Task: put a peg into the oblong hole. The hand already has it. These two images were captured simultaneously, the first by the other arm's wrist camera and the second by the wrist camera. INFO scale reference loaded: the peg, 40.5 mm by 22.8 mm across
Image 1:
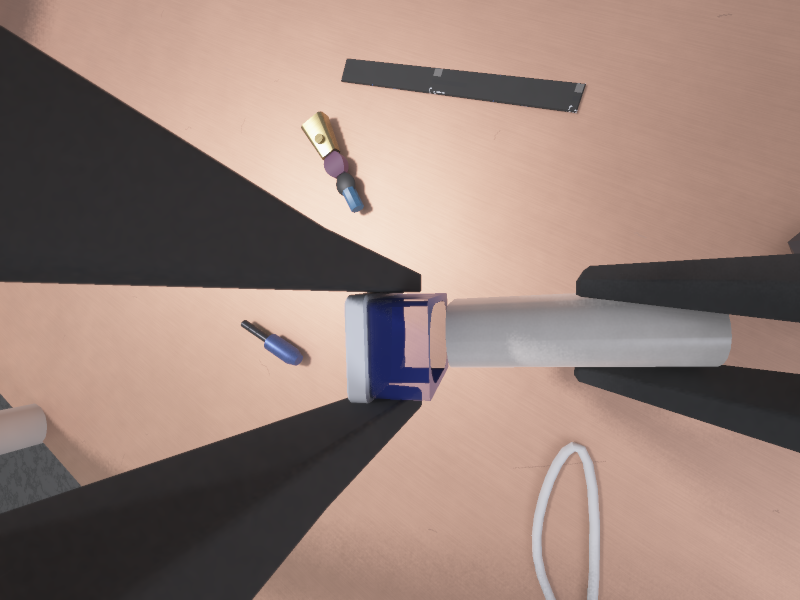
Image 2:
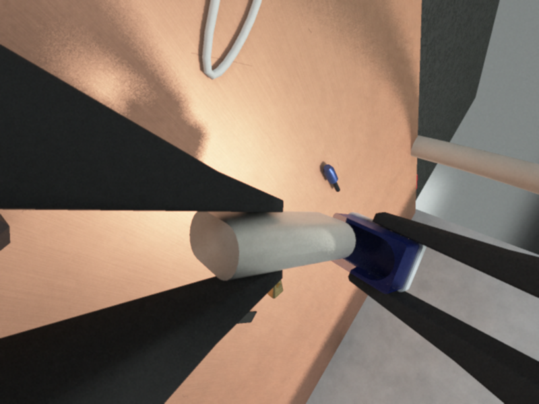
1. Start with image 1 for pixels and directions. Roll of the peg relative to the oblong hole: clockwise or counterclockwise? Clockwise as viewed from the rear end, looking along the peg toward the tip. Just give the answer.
Counterclockwise

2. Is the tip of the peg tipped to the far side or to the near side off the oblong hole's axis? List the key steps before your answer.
If it were straight, the peg would be seen about 84° from end-on
It's seen about 82° from end-on
Its rear end leans 84 - 82 = 2° to the near side, so its tip points to the far side
So: Far side

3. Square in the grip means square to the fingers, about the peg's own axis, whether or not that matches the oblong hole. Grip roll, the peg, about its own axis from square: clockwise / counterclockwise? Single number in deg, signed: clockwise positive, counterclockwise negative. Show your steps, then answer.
Across its tip, its midline runs from (451, 301) to (455, 359)
Square in the fingers, that would run from (450, 303) to (455, 356)
So it's rolled about 16° clockwise
So: 16

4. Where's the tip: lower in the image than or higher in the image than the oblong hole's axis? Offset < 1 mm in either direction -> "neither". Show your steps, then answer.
Tip at (453, 330), oblong hole at (439, 338)
Gap along the axis ≈ 2.2 mm
Pushed straight in, it lands at (447, 330)
Its miss has a component of 8.0 px toward the top of the picture
Scale that way ≈ 2.8 px/mm
Offset = 8.0 / 2.8 = 2.9 mm
So: Higher

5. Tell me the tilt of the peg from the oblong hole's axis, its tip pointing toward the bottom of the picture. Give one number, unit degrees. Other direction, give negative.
2

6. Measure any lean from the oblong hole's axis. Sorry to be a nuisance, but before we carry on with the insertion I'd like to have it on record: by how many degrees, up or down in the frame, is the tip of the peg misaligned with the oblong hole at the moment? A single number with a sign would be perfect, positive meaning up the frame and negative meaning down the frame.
-2°

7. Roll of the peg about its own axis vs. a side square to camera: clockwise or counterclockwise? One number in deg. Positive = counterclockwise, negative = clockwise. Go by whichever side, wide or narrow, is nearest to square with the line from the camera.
11

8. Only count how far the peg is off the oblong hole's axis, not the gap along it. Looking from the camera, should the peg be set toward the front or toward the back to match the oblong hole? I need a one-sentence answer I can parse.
It should be set toward the front.

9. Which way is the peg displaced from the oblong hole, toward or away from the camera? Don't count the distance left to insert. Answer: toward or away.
away
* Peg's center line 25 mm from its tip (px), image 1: (521, 329)
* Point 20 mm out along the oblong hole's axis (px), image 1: (501, 339)
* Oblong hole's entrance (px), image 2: (358, 250)
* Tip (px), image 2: (326, 234)
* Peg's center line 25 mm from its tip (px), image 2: (300, 236)
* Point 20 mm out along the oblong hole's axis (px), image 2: (338, 251)
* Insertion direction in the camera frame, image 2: [0.74, 0.08, 0.67]
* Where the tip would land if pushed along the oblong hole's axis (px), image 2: (328, 234)

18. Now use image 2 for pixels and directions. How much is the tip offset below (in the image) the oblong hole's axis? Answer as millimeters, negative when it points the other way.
-10.1

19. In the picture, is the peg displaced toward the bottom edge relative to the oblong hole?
No
